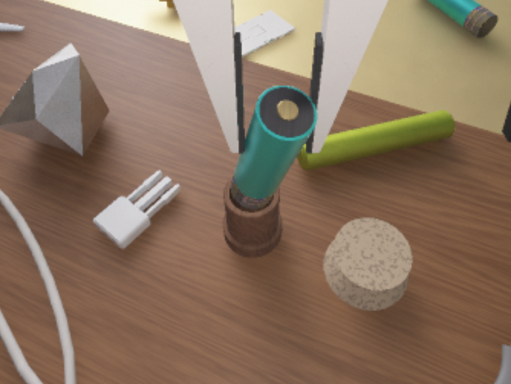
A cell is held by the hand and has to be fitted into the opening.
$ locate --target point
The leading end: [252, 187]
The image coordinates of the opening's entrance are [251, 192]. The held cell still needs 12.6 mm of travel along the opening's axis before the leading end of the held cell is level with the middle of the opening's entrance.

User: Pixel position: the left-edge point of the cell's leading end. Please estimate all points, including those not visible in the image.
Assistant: [230, 187]
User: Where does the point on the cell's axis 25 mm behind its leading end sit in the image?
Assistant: [262, 164]
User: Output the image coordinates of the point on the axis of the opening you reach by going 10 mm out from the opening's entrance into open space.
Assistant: [251, 179]
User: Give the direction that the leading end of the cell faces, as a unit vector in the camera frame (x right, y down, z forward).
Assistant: [-0.17, 0.43, 0.89]
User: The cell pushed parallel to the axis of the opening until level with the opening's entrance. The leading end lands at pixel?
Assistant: [252, 203]
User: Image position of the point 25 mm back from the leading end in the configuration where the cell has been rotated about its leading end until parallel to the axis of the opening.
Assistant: [251, 150]
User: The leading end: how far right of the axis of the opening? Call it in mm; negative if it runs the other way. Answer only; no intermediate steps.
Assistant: 0
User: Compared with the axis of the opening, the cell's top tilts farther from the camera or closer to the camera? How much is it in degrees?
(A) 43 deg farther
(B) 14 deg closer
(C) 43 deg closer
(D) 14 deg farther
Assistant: B
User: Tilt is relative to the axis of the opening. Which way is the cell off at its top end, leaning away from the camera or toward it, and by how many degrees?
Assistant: Toward the camera, 14°
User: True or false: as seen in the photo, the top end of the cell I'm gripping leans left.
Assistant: False
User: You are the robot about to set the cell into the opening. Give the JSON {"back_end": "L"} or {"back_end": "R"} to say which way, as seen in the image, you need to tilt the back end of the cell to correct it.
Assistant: {"back_end": "L"}
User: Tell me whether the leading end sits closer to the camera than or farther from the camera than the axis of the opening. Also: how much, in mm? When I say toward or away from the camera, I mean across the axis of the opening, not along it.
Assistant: 6 mm closer
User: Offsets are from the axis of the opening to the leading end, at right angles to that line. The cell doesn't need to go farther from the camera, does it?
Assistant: Yes, it does.
